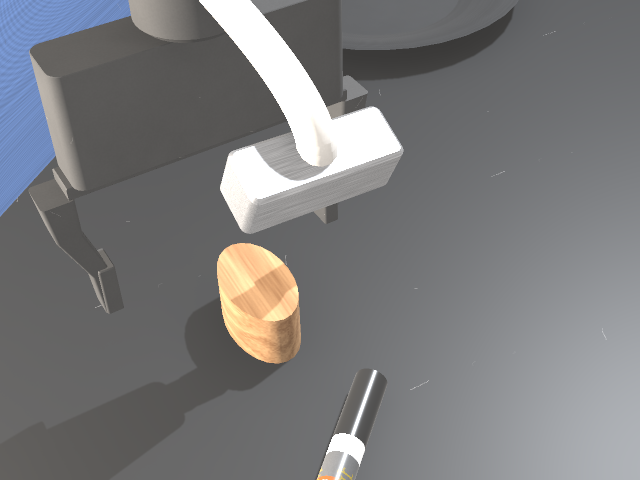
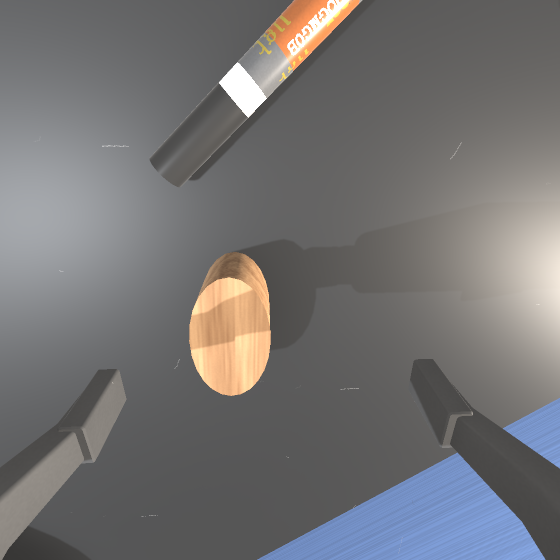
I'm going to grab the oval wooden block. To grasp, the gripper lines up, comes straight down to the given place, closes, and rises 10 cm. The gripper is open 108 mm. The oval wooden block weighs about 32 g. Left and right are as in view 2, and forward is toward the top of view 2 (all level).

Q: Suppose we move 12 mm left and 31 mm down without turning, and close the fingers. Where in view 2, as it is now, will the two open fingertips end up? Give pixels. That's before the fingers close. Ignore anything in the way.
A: (122, 337) and (357, 331)

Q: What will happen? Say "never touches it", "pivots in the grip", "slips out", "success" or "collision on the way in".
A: success
